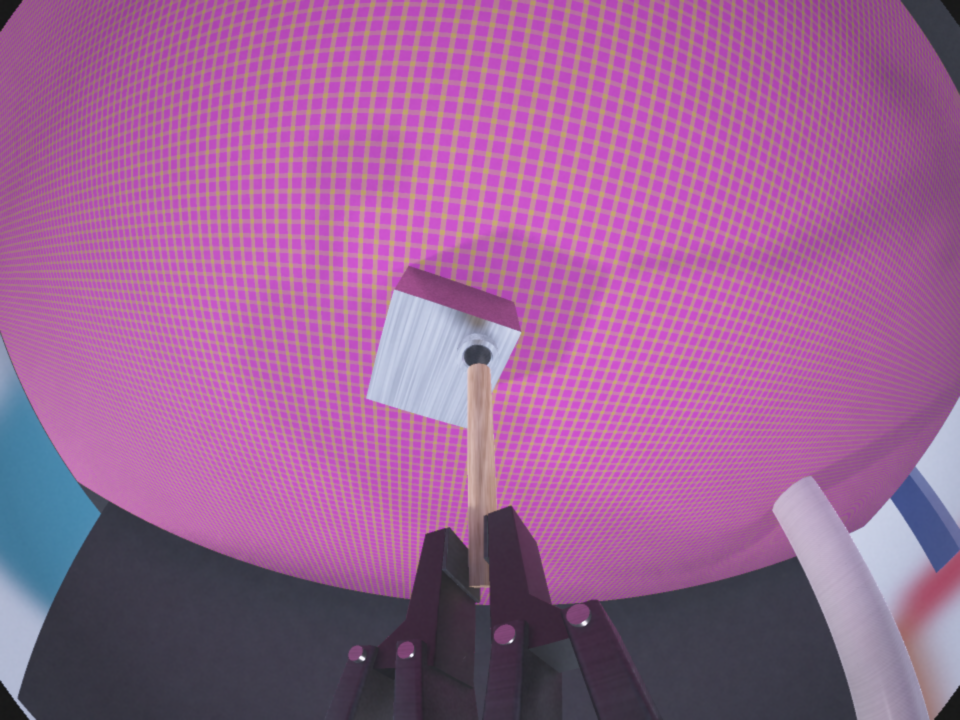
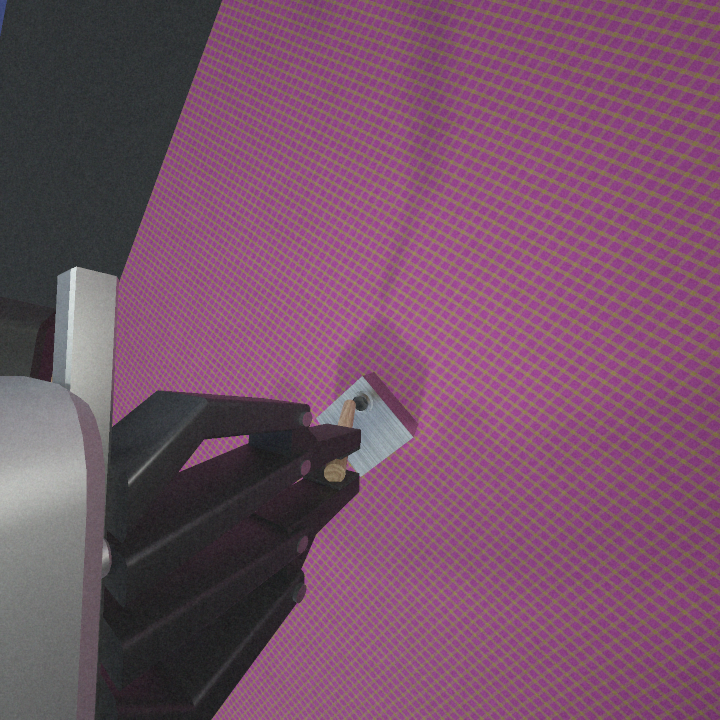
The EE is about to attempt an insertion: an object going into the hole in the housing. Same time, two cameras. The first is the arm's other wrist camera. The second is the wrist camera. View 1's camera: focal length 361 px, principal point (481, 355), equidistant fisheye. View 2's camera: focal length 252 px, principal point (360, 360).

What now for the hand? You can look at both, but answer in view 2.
Tilt the object's tail end 17° left and 7° up in the image, pivoting on its tip. Shift the object 2.7 mm right and 2.1 mm down in the image. Then push it straight in.
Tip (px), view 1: (479, 371)
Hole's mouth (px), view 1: (477, 358)
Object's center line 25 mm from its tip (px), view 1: (480, 427)
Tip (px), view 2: (349, 405)
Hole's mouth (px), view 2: (360, 403)
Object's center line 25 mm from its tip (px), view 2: (346, 419)
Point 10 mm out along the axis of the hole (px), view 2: (355, 406)
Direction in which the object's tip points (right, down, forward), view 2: [0.04, -0.18, 0.98]
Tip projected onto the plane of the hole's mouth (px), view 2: (356, 400)
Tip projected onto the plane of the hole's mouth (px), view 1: (478, 351)
